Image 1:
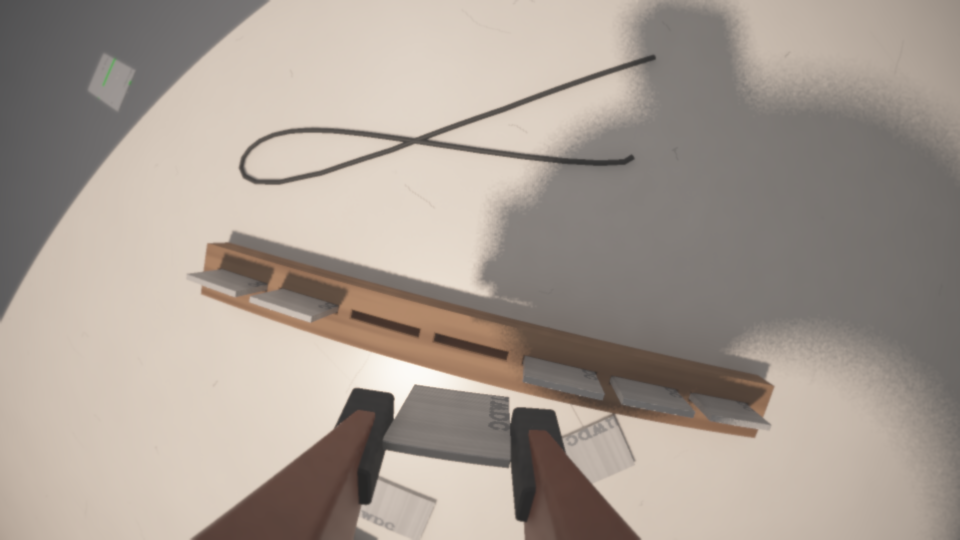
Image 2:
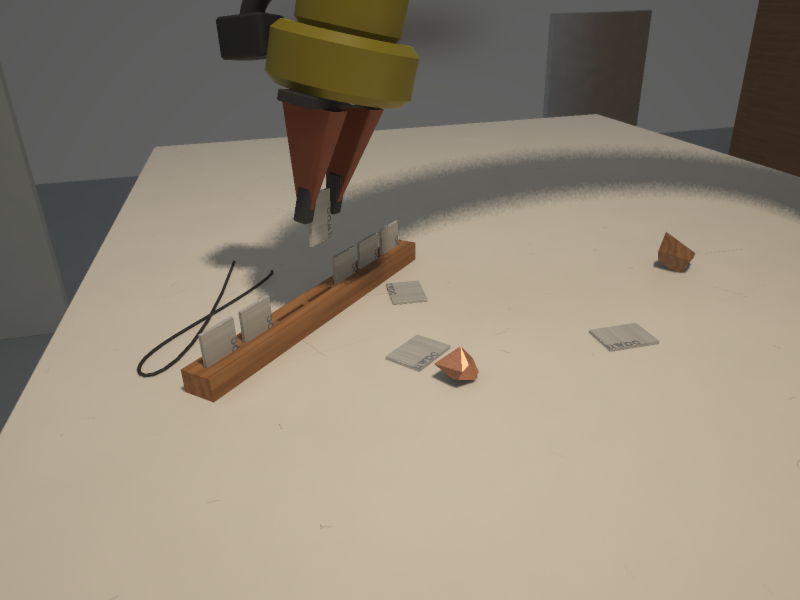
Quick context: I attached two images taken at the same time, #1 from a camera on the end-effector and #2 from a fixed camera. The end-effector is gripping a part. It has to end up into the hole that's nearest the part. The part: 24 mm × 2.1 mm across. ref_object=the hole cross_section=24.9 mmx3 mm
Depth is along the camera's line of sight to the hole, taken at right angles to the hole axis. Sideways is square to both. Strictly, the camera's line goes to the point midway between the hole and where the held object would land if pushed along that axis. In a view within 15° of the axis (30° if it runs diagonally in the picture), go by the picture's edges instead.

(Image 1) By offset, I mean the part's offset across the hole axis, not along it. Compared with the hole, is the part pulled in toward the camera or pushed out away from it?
Pushed out

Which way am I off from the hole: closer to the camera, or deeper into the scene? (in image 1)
Deeper into the scene.

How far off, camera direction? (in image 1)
2.0 mm too far from the camera.

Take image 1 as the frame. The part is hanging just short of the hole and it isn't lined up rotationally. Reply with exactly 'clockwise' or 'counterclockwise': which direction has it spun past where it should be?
counterclockwise

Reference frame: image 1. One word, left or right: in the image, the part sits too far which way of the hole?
right

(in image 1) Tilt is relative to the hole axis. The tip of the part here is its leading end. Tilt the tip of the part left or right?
Right

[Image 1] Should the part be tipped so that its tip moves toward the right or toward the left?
Its tip should move toward the right.
